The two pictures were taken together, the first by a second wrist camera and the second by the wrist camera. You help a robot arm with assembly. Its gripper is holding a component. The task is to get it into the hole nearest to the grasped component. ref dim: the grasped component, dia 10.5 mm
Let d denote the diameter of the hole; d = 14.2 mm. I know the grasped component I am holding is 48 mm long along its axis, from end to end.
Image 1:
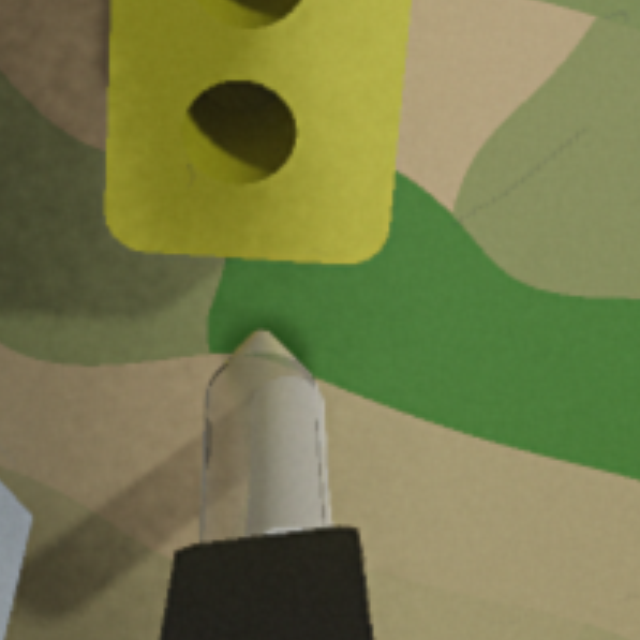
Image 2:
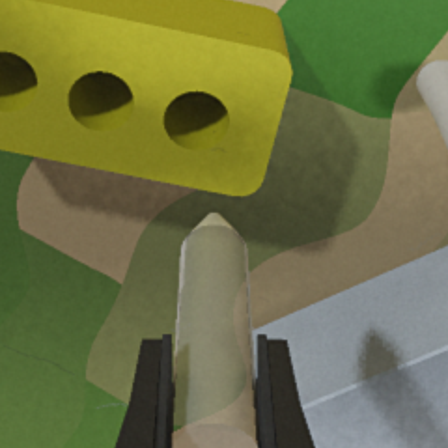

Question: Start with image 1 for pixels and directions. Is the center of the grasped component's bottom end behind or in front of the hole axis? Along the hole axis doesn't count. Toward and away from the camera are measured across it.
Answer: Behind
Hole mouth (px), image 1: (239, 132)
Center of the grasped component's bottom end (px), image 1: (261, 342)
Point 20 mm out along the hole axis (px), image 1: (234, 212)
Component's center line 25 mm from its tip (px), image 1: (264, 519)
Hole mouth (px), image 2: (196, 120)
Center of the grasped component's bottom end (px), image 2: (214, 219)
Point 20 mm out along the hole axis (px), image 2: (194, 170)
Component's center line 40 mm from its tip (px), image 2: (214, 405)
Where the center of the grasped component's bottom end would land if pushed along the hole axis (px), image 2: (213, 109)
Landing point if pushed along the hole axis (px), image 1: (265, 156)
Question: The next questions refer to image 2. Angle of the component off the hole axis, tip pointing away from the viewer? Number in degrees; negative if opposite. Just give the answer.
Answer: 1
